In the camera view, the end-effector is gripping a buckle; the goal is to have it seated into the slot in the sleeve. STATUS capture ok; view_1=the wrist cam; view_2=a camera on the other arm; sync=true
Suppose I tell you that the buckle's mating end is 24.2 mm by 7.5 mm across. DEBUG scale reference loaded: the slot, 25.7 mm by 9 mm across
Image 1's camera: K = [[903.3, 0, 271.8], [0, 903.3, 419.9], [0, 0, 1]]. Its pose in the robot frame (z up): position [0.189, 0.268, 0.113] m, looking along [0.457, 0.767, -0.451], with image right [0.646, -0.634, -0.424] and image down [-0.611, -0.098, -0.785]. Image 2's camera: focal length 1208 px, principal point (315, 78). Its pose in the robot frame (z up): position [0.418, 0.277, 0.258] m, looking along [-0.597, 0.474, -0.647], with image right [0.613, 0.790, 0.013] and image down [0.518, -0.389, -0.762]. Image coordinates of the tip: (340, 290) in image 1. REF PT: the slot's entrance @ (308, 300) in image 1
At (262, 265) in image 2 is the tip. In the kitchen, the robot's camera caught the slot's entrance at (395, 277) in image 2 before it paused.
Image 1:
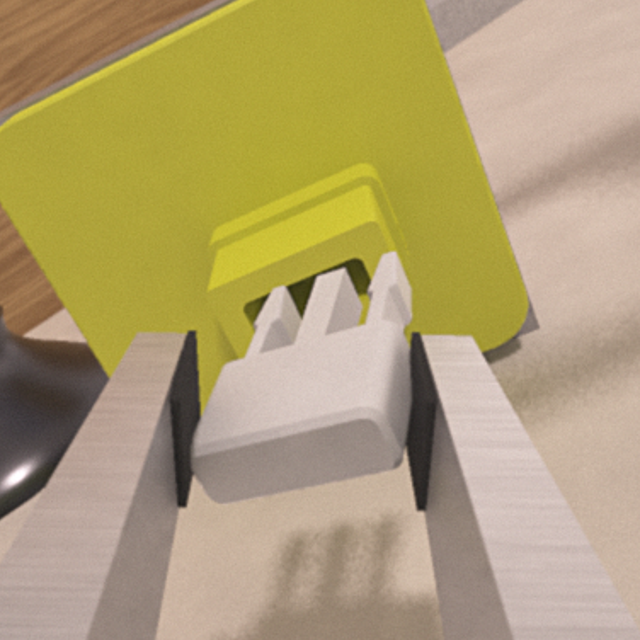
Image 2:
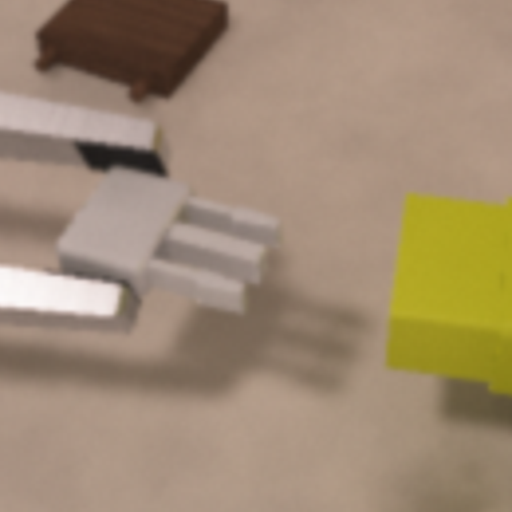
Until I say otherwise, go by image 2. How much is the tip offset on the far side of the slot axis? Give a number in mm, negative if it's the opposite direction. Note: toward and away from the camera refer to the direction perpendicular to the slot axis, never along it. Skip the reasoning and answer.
-14.8
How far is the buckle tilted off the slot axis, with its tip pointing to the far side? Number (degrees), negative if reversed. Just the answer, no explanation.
-10
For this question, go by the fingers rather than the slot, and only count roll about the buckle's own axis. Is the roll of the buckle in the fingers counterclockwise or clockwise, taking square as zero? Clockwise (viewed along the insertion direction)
counterclockwise
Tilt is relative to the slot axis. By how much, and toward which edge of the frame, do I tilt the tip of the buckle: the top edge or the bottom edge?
8° toward the top edge
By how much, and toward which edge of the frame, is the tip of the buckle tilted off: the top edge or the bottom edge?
8° toward the bottom edge
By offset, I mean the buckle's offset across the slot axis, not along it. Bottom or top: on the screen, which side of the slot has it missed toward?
bottom
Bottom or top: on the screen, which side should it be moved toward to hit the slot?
top
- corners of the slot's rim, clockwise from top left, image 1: (240, 305), (360, 254), (377, 294), (259, 342)
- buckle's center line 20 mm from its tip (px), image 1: (319, 359)
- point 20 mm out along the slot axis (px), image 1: (308, 344)
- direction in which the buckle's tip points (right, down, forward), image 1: [0.21, -0.61, 0.76]
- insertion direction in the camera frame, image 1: [0.03, -0.51, 0.86]
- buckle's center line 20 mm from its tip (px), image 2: (179, 243)
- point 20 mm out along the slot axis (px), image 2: (308, 266)
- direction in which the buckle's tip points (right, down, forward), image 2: [0.93, 0.21, -0.30]
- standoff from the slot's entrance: 28.3 mm
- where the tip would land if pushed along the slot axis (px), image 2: (393, 282)
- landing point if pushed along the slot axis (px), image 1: (336, 232)
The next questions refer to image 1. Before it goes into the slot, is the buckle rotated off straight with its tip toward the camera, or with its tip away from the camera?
It's rotated with its tip toward the camera.
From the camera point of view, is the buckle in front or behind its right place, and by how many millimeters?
In front, 13.7 mm
